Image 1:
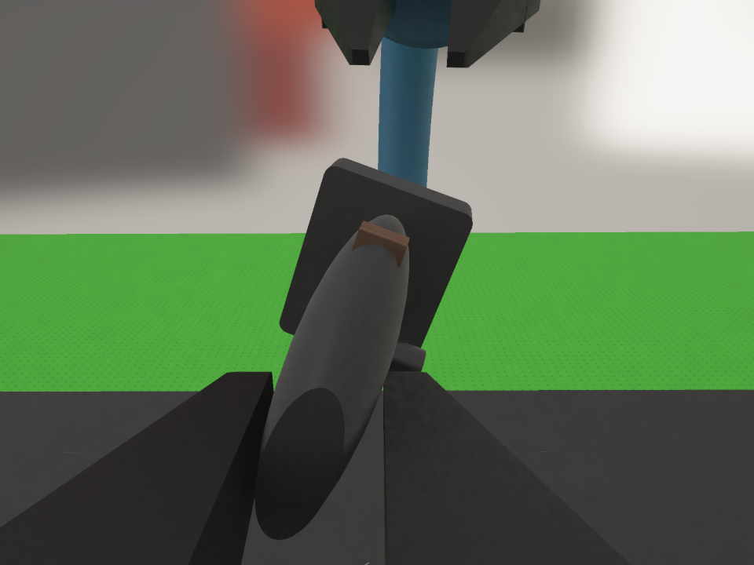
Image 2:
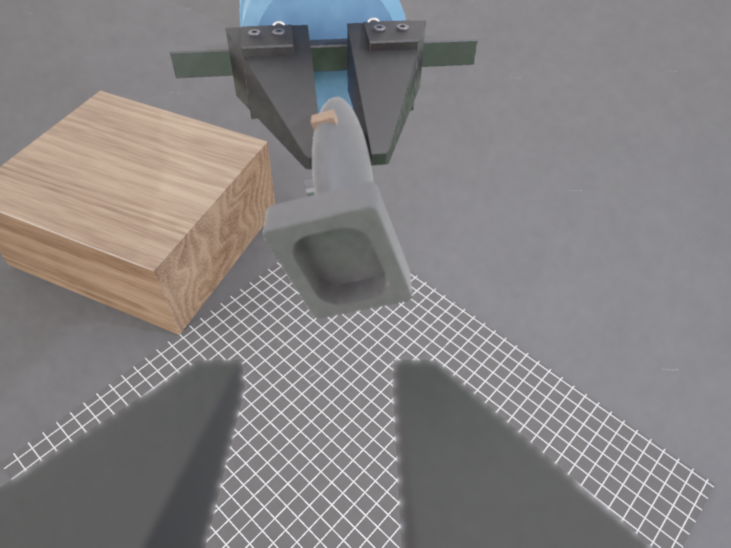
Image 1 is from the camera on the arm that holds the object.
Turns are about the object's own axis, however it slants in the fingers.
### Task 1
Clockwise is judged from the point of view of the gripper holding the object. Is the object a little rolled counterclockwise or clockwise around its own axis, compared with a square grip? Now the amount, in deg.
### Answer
clockwise, 19°

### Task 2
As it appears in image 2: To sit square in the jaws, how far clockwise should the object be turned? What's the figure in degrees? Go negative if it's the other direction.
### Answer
19
